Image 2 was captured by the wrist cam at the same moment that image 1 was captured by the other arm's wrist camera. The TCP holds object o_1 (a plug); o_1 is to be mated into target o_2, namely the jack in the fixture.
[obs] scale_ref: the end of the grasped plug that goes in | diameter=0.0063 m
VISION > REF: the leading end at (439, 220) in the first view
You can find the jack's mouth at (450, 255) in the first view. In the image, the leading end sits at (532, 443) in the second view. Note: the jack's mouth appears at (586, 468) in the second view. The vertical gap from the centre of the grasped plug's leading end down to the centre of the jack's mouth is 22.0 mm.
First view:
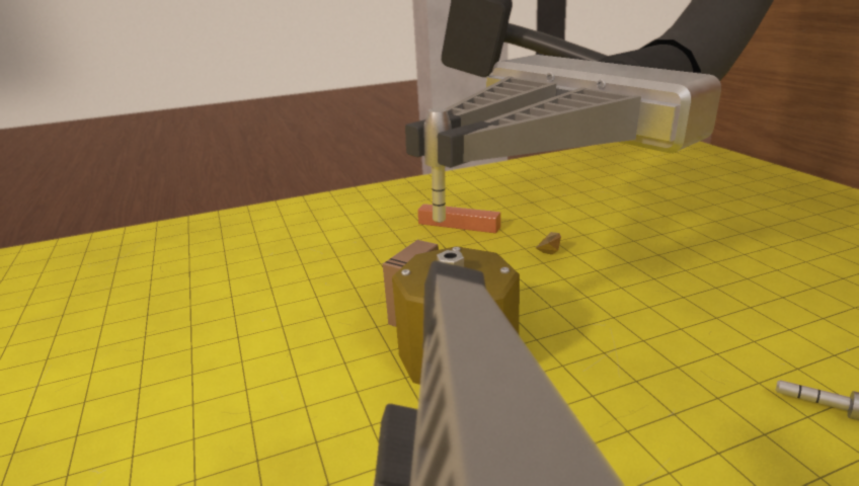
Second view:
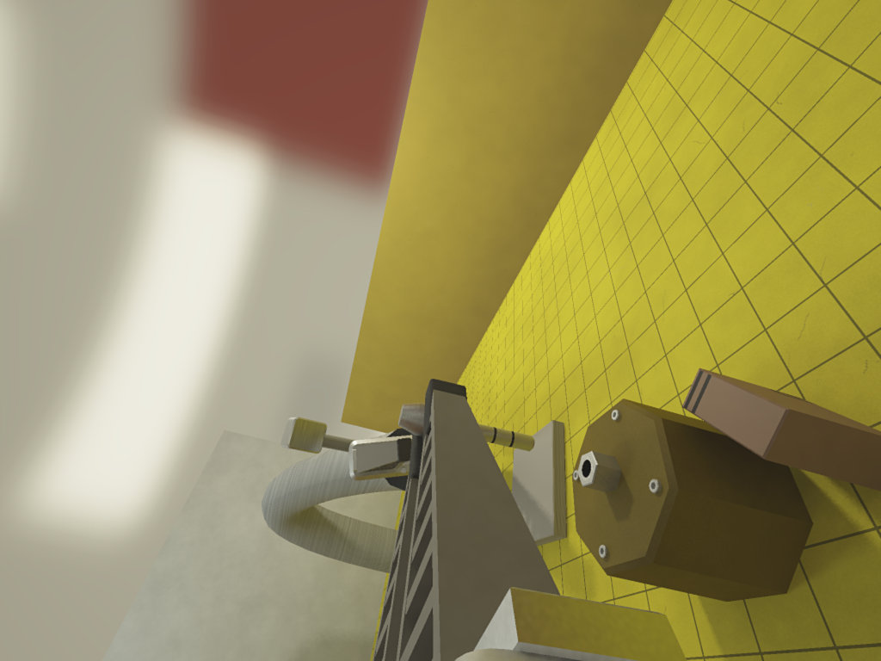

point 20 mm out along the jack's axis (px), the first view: (448, 220)
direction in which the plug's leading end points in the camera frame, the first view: [0.02, 0.90, 0.43]
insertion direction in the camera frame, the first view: [0.05, 0.91, 0.42]
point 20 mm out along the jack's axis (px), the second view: (540, 456)
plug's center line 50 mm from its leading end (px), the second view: (412, 417)
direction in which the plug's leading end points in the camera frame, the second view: [0.96, 0.24, 0.12]
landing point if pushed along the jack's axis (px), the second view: (581, 456)
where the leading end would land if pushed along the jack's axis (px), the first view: (441, 260)

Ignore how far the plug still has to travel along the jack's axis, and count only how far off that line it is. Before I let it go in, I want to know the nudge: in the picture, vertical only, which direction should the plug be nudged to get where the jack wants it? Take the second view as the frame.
Down

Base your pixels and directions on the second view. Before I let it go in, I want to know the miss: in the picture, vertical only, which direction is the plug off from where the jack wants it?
Up

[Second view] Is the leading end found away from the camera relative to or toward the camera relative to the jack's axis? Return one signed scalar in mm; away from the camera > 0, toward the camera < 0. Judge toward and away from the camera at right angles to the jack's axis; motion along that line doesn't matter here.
5.2

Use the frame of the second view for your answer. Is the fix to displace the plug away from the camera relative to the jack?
No

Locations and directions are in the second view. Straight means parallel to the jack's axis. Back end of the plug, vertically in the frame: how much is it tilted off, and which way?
2°, down
